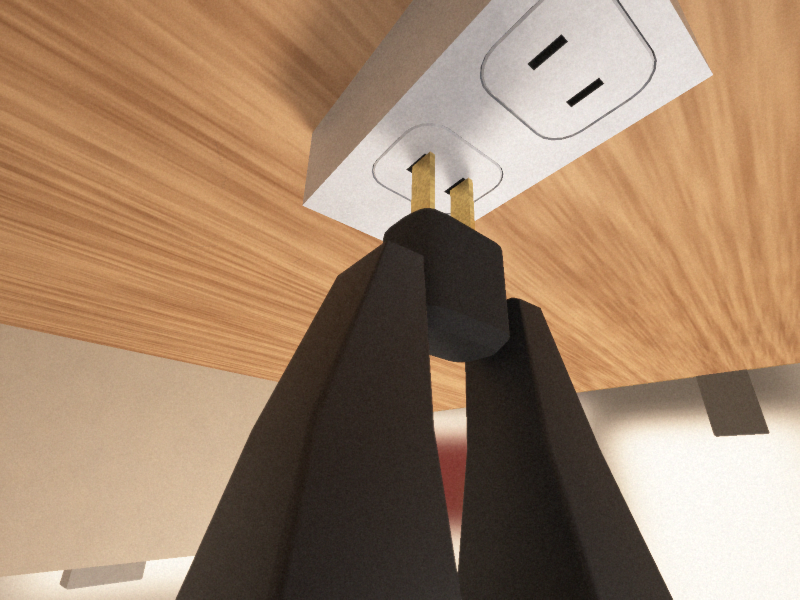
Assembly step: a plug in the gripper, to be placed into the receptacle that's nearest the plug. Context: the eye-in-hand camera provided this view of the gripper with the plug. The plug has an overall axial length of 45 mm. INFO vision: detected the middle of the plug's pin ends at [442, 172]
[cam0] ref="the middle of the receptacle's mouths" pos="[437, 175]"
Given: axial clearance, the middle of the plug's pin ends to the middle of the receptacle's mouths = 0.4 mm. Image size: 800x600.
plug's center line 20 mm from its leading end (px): [443, 240]
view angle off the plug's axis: 46°
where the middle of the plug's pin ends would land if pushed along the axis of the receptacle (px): [442, 171]
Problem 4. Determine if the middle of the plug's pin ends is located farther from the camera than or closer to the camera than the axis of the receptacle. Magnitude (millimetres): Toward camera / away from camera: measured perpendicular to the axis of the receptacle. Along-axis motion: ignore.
1.4 mm closer
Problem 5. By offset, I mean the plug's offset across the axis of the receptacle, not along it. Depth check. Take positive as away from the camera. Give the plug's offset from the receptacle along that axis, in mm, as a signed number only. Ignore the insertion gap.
-1.4
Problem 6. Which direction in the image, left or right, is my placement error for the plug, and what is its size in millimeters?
Right, 1.3 mm
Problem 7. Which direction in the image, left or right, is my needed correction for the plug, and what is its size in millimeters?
Left, 1.3 mm
